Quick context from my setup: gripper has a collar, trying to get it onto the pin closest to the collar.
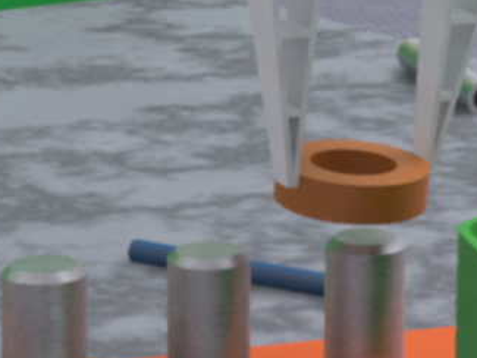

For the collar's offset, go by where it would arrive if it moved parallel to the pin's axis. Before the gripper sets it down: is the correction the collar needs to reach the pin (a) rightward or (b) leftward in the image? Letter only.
a
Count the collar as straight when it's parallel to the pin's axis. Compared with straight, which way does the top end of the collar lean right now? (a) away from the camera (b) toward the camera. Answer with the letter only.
b
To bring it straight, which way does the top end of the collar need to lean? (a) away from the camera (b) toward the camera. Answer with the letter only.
a
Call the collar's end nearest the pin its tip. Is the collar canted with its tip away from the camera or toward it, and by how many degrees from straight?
Tip away from the camera, 3°
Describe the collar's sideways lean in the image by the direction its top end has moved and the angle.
Right, 4°
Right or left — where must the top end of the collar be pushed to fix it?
It must be pushed to the left.
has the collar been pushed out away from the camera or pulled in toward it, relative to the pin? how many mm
pulled in toward the camera, 4.6 mm
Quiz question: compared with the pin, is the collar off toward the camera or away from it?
Toward it
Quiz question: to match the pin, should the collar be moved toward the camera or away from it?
Away from it
